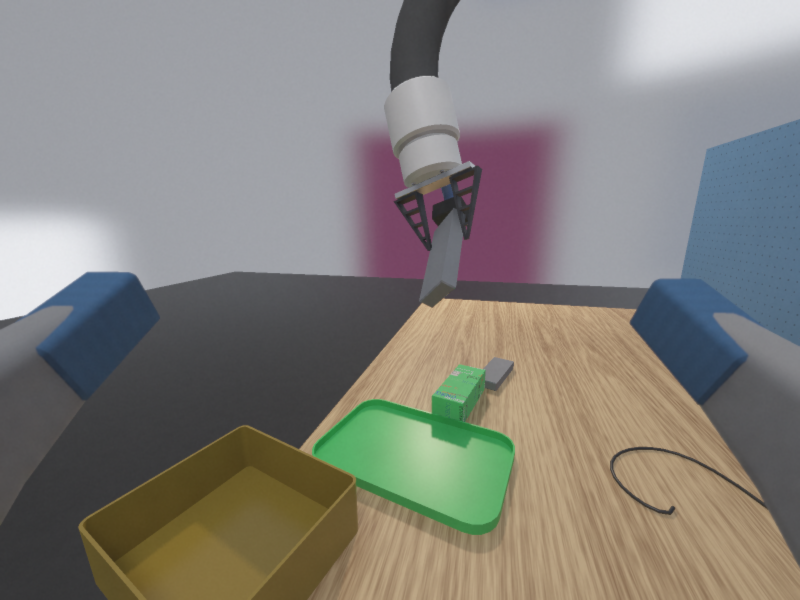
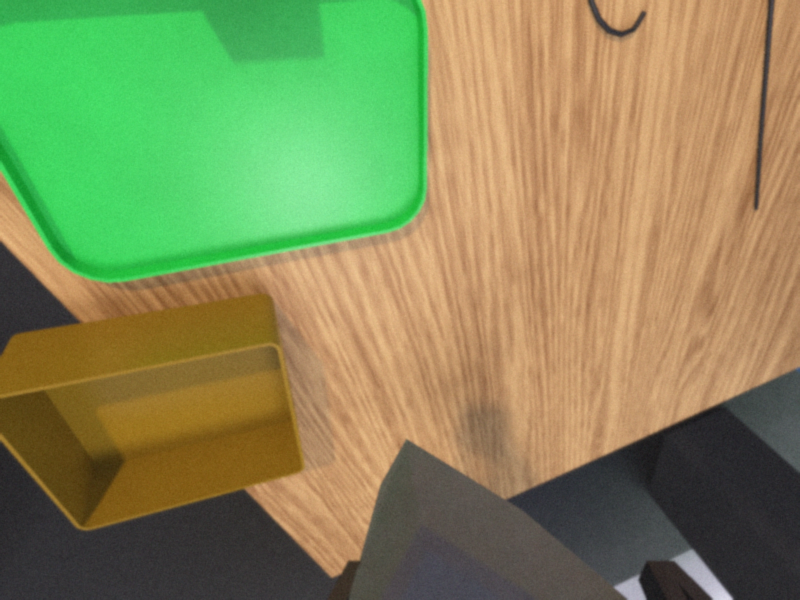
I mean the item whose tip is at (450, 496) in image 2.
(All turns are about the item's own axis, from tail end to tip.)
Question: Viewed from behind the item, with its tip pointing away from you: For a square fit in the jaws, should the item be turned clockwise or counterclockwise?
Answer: Counterclockwise
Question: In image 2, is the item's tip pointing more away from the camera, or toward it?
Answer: Away
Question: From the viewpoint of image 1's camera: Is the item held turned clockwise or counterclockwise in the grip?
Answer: Counterclockwise
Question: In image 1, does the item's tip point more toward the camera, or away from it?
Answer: Toward
